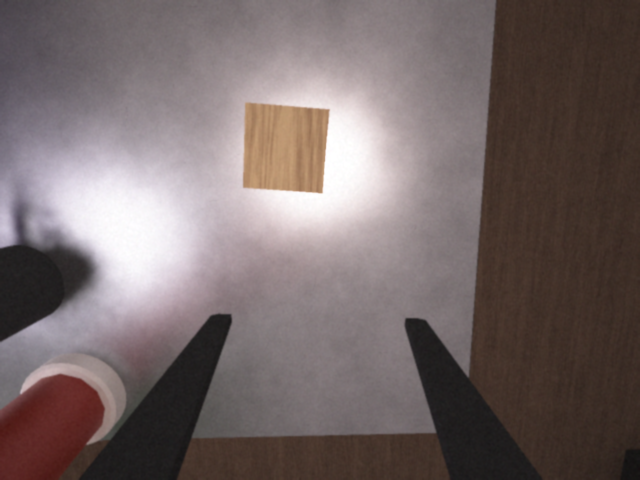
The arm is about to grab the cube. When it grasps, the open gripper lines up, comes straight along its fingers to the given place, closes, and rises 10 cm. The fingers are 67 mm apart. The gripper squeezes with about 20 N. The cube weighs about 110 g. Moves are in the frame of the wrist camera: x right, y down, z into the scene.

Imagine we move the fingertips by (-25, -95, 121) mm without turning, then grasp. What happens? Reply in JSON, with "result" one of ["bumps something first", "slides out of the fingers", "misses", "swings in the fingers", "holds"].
{"result": "holds"}

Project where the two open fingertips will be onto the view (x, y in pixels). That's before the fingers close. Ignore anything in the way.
(241, 151) and (331, 153)

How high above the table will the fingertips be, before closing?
35 mm
